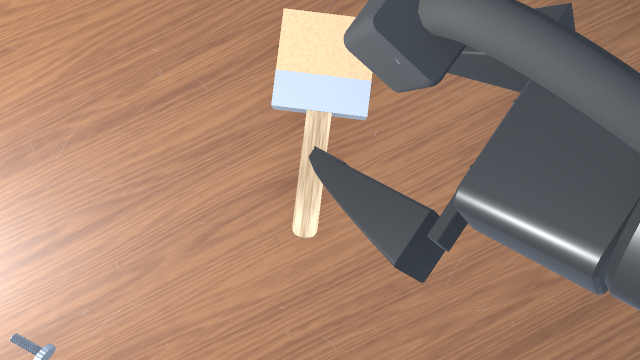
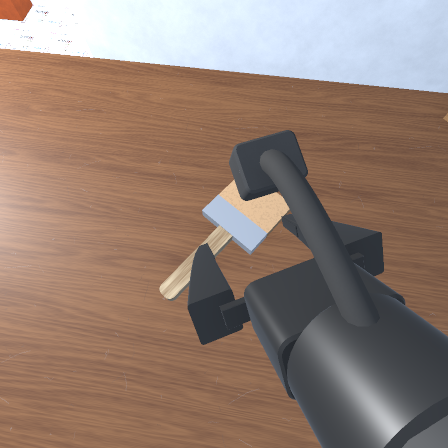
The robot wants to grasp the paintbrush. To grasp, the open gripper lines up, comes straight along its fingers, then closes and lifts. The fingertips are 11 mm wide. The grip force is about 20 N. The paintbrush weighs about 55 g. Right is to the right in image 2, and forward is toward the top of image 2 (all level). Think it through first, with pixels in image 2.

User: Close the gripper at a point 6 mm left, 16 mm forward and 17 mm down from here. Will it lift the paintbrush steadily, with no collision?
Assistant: Open fingertips: [204, 238] and [272, 214]
Their height above the table: 10 mm
Way in: a finger hits the paintbrush at [206, 245].
Answer: No.
